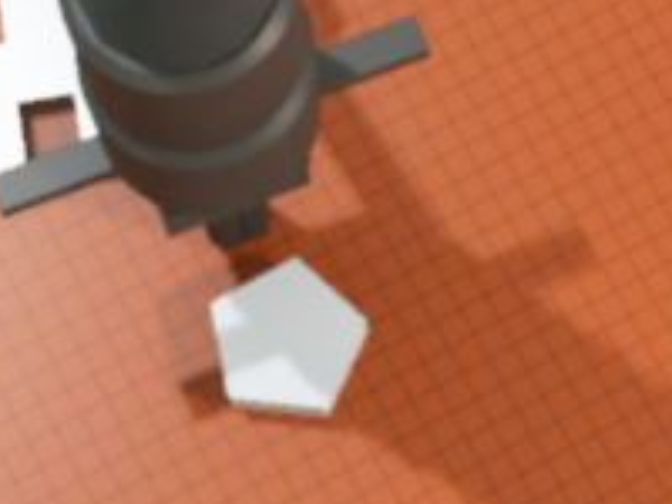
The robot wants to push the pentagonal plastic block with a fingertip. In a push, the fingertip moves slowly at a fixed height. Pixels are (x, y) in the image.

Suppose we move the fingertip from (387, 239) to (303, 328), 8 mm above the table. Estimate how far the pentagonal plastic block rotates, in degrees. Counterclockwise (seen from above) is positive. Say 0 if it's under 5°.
0
